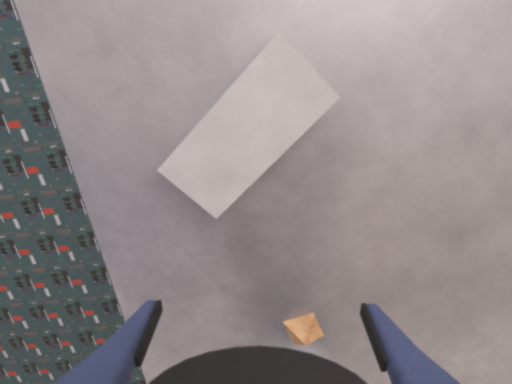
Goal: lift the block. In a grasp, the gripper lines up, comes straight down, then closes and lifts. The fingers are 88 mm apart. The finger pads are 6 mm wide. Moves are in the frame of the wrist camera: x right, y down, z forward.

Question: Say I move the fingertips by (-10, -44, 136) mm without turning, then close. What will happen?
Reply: It slips out as the fingers close.

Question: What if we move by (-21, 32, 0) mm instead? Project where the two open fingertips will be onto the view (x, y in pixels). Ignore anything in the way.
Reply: (115, 376) and (312, 380)

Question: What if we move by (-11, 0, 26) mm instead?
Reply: (155, 287) and (322, 290)
